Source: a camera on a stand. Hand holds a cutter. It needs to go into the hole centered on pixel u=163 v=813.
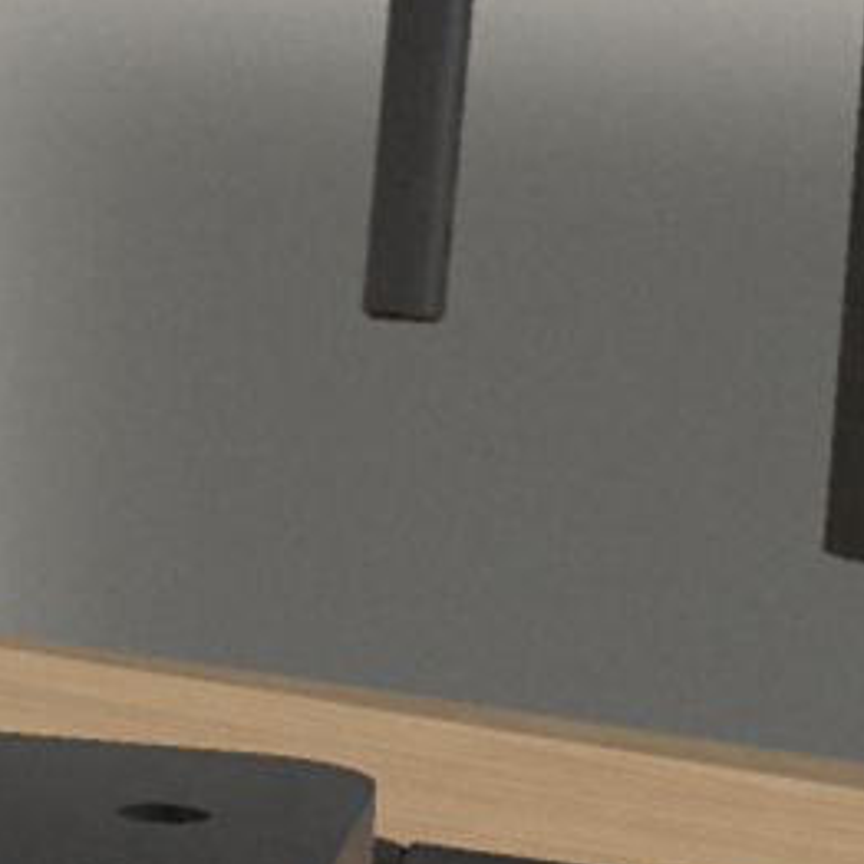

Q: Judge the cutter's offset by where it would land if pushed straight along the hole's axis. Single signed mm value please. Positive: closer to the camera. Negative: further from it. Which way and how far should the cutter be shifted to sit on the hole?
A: 20
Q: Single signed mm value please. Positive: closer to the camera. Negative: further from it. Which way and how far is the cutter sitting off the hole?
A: -20
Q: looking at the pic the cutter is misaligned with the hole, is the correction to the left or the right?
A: to the left
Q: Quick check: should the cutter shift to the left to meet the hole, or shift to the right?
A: It should shift to the left.
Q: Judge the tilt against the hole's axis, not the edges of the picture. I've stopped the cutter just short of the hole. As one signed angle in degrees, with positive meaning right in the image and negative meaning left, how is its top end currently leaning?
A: 1.5°
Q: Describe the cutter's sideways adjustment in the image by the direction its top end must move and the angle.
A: Left, 1.5°
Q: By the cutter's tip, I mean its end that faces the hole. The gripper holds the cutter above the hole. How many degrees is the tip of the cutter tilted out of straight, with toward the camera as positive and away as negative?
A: +4.2°
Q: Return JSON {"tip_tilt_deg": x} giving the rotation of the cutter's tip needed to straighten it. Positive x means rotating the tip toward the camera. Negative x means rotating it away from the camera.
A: {"tip_tilt_deg": -4.2}
